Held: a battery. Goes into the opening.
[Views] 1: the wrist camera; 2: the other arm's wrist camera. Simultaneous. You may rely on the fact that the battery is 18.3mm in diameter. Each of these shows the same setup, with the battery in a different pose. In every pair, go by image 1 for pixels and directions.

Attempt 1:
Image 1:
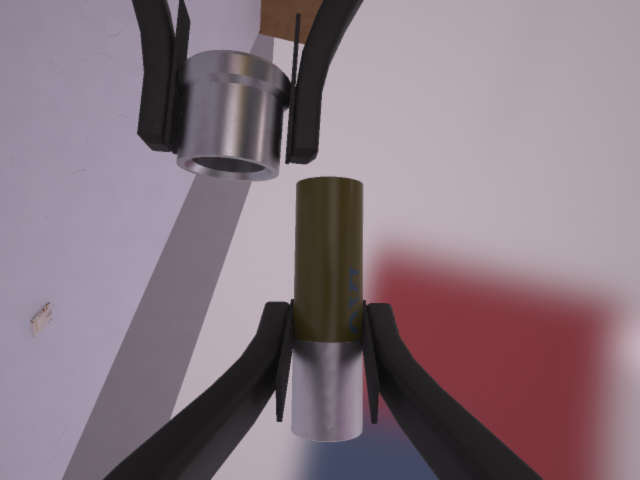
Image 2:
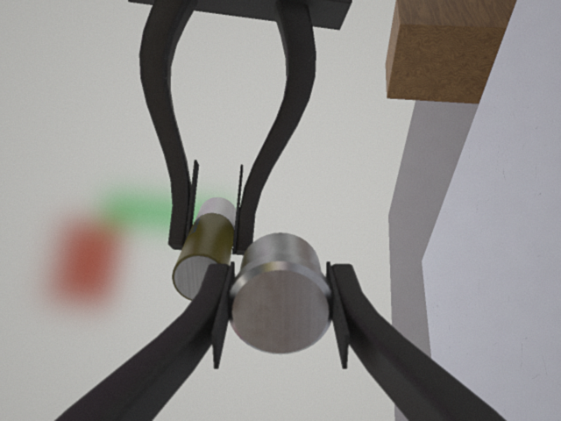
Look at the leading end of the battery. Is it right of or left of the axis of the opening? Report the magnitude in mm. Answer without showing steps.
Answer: Right, 26.9 mm
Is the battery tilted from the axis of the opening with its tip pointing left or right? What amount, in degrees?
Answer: Left, 3°
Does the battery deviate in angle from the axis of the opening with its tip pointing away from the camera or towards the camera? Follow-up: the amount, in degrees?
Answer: 0°
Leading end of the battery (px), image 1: x=329, y=183
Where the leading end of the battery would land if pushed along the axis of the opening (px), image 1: x=329, y=181

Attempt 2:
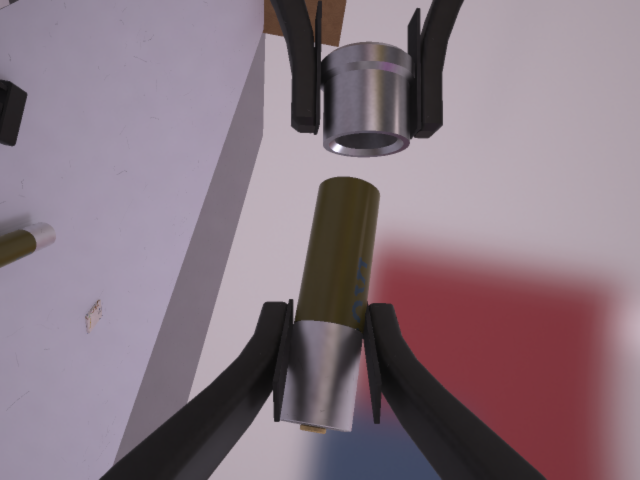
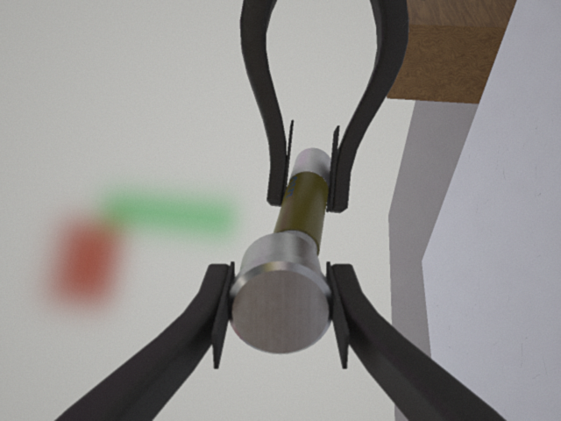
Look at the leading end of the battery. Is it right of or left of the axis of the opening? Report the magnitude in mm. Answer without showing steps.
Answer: Left, 4.8 mm
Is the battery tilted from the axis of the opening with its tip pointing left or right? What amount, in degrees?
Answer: Right, 7°
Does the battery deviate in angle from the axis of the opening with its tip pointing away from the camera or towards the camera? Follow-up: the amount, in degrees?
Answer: Away, 18°
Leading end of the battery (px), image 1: x=349, y=191
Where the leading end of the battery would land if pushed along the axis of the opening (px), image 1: x=349, y=143

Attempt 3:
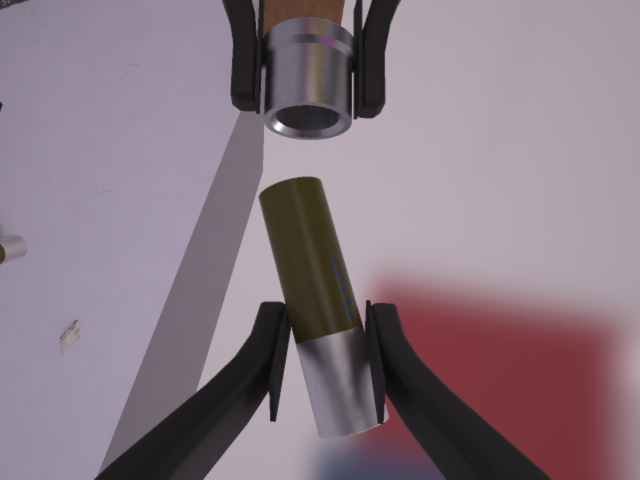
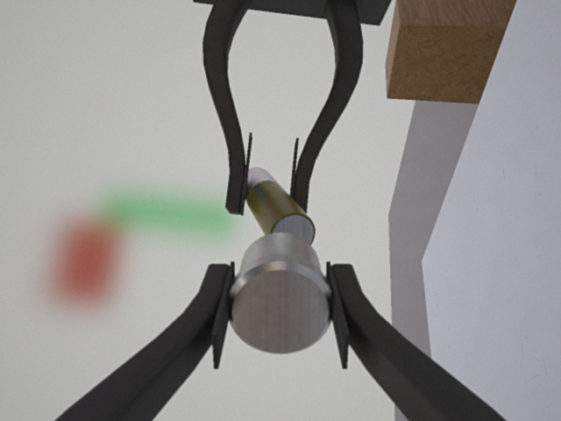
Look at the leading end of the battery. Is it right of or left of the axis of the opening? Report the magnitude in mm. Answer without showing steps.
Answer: Left, 4.6 mm
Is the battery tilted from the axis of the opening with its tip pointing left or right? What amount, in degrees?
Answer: Left, 16°
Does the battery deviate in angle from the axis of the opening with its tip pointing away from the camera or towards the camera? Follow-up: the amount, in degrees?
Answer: Away, 3°
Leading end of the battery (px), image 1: x=290, y=189
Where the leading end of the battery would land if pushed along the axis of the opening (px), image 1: x=292, y=117
